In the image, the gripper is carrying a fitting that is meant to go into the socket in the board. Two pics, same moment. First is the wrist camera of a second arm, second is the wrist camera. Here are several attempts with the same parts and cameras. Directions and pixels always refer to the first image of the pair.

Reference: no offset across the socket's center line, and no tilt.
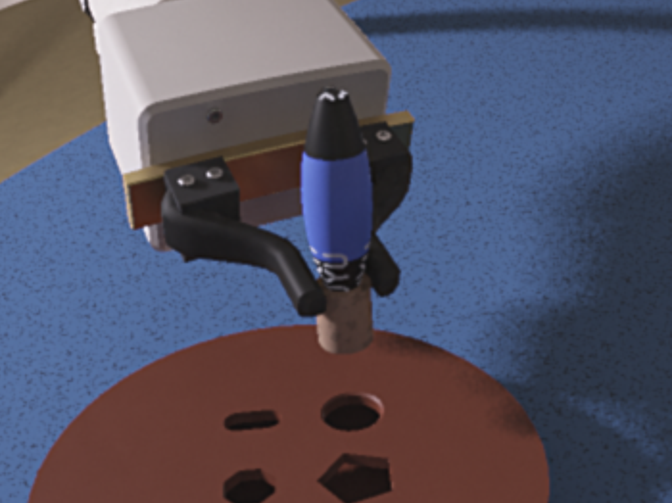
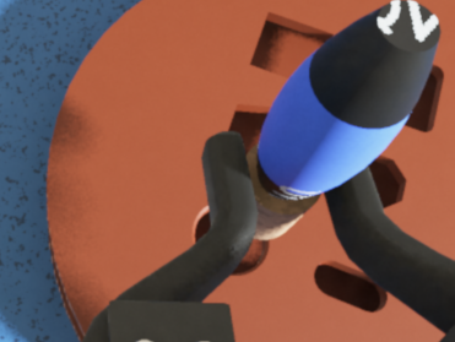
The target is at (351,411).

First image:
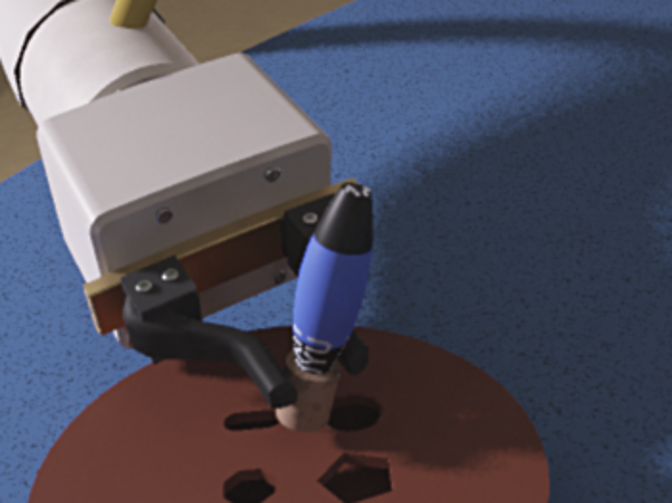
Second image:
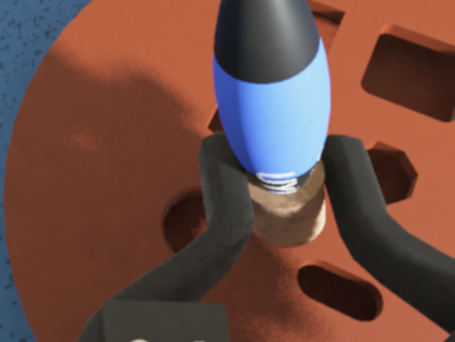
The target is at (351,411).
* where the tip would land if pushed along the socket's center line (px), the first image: (304,432)

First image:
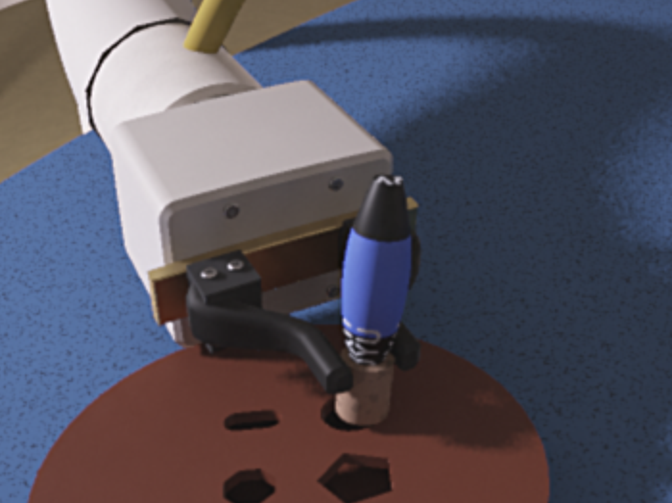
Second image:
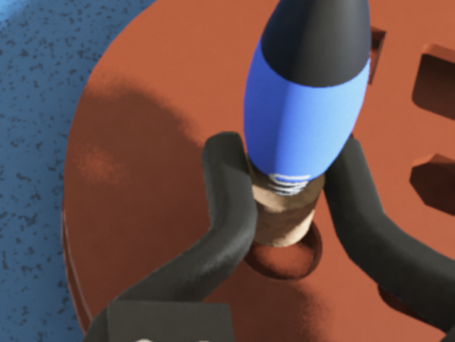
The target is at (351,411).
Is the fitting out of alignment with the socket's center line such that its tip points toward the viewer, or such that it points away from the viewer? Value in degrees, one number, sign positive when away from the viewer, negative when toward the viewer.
-3.7
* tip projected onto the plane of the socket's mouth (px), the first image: (362,417)
